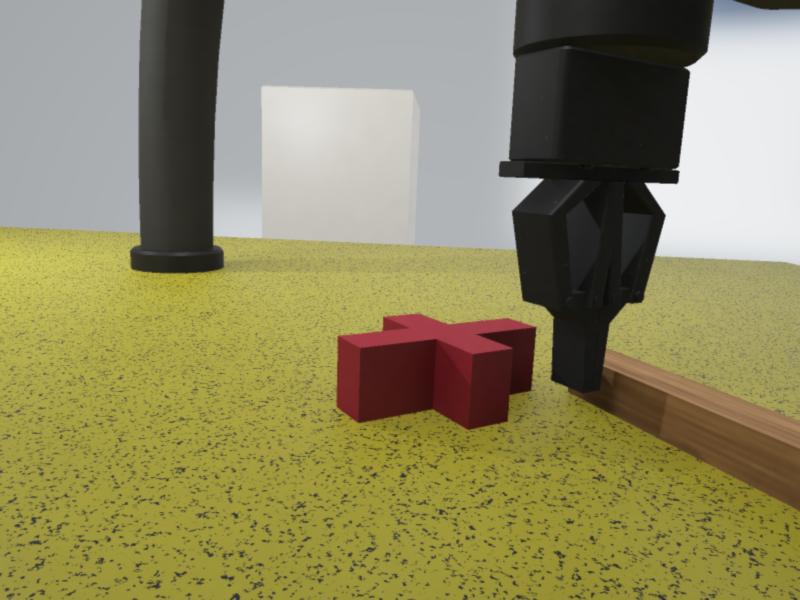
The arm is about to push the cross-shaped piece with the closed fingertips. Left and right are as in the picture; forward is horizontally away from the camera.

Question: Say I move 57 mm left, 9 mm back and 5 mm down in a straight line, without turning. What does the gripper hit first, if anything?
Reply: The cross-shaped piece
